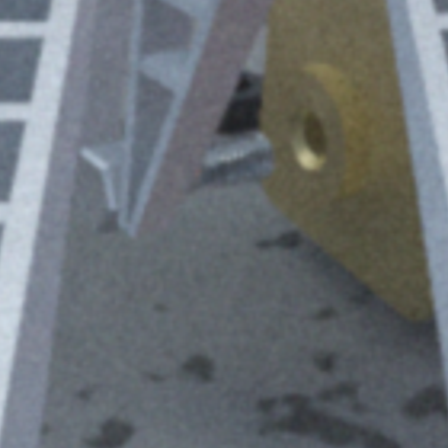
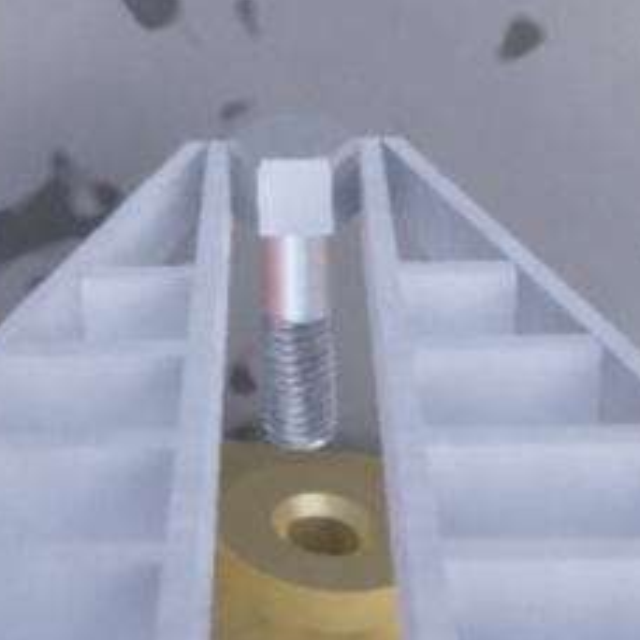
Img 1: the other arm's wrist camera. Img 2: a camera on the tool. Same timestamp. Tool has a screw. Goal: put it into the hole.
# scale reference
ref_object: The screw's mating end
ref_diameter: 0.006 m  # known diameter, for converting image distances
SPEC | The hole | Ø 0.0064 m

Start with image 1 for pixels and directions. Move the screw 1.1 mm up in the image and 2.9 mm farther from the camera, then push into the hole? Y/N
No. Swing the screw's tail end 9° farther from the camera, pivoting on its tip. Then make that move, and slide it straight in.
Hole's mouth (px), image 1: (307, 137)
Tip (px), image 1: (261, 155)
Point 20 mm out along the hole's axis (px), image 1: (175, 165)
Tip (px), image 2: (300, 429)
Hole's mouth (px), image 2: (325, 523)
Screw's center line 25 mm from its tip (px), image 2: (294, 154)
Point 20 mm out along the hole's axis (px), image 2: (353, 310)
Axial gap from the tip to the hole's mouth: 9.0 mm
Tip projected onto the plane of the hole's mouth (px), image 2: (288, 523)
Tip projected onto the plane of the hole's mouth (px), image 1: (320, 142)
